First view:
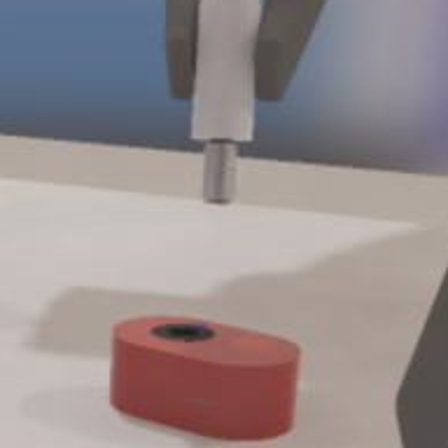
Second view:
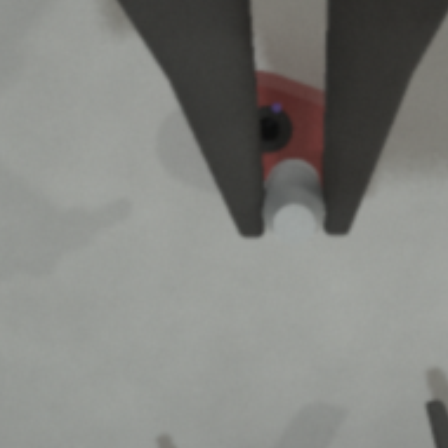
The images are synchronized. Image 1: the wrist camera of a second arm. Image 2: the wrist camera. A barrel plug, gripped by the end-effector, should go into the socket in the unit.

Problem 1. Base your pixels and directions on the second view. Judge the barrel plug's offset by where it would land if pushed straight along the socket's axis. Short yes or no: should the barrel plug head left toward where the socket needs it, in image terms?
Yes

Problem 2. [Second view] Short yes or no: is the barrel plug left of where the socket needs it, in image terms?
No

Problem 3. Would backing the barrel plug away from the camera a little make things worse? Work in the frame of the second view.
Yes

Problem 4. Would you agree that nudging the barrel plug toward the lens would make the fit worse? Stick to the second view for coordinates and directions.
No

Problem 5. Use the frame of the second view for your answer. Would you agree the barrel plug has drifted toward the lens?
No

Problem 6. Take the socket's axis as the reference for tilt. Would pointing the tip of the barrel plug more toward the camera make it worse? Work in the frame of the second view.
No

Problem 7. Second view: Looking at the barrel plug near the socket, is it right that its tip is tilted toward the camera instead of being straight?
No

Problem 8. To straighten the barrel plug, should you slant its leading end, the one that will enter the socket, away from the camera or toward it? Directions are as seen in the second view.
toward
